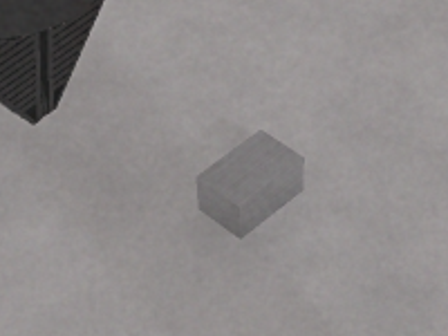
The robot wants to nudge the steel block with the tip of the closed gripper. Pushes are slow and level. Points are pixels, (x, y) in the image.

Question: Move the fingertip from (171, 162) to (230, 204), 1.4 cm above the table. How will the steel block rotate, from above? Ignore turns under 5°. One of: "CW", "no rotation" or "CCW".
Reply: CCW
